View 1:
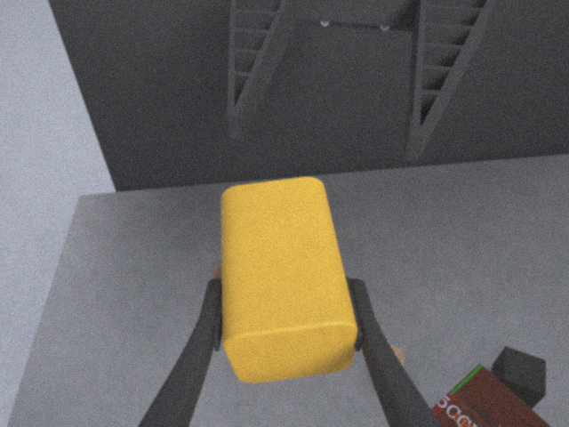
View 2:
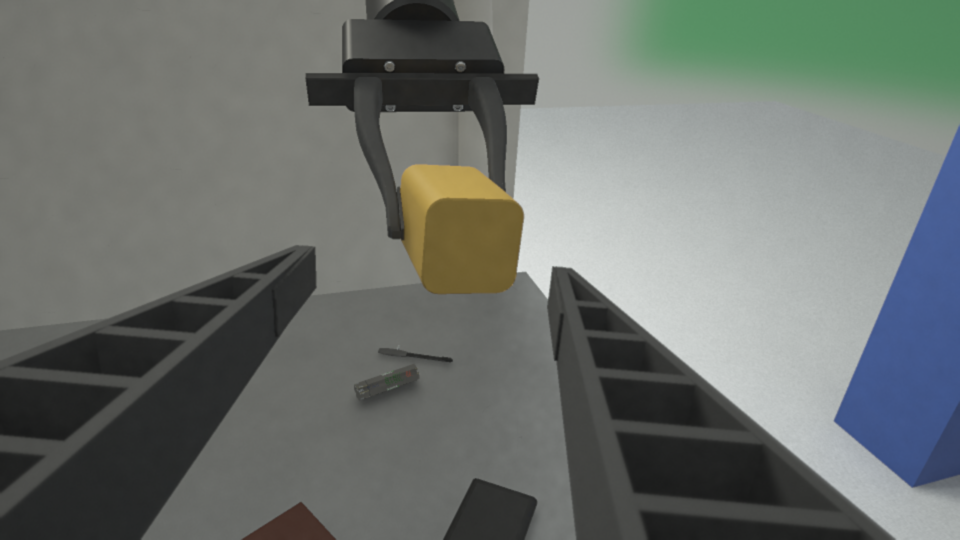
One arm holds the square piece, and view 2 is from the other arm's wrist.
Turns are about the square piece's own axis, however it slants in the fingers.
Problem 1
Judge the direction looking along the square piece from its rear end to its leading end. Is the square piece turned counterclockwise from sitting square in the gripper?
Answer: yes
